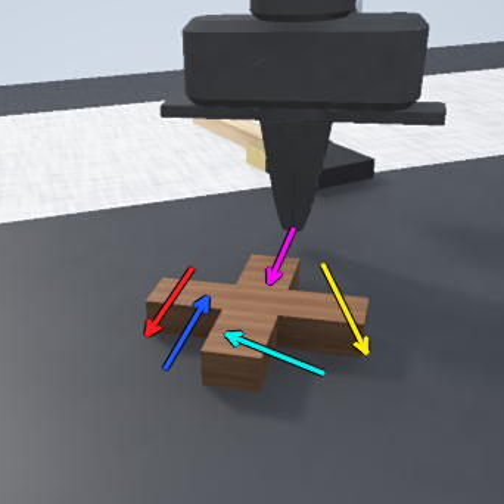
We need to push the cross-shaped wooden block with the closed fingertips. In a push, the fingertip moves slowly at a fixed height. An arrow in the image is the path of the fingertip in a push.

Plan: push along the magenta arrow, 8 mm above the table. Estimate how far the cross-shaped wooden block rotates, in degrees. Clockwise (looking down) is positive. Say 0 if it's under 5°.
0

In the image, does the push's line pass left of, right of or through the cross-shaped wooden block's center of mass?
Through it

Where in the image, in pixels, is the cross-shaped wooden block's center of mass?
(255, 315)

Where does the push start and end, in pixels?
From (293, 229) to (269, 282)
